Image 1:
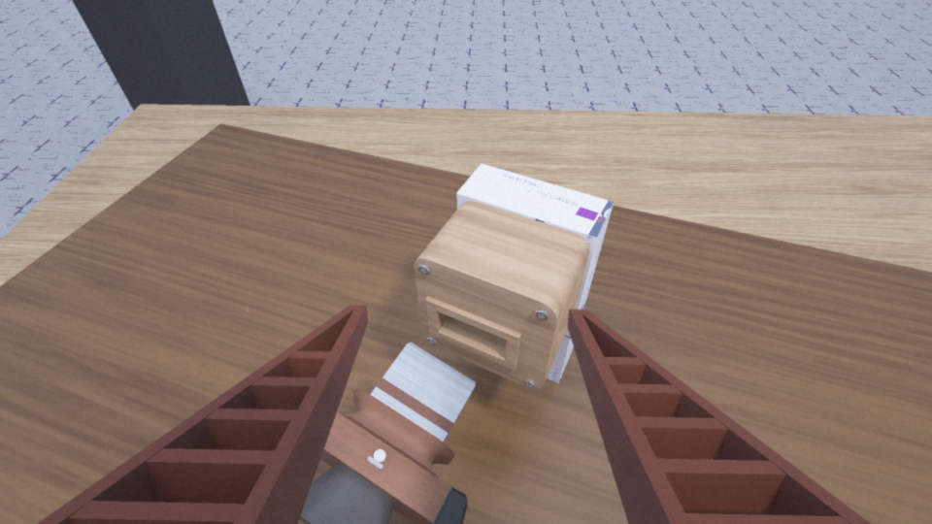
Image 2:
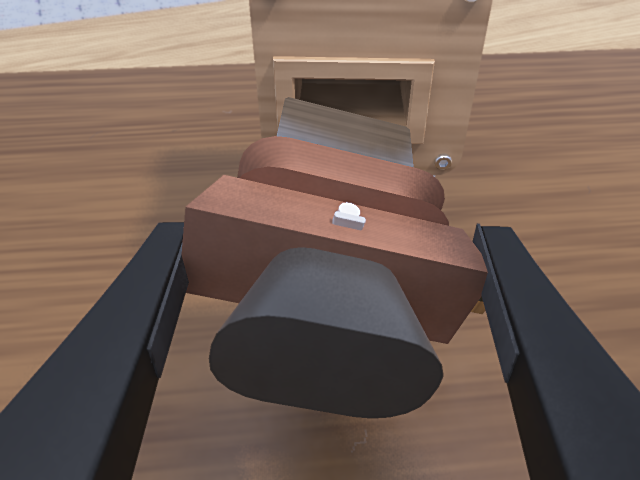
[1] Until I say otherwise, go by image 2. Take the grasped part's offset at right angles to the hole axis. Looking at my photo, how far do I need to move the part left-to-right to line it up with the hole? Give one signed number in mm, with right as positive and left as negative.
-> +2.7 mm
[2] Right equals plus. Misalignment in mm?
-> -2.7 mm
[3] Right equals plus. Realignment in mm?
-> 2.7 mm
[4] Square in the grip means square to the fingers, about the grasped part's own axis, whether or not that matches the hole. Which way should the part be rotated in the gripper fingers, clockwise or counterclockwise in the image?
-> Counterclockwise
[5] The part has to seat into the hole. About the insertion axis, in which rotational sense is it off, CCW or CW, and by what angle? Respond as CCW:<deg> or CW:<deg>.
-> CW:14
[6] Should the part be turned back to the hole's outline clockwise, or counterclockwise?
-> counterclockwise
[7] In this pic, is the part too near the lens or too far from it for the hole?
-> Too near
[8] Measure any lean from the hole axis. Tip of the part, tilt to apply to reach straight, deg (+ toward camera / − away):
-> -2°
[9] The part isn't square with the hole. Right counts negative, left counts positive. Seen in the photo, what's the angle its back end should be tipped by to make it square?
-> -2°
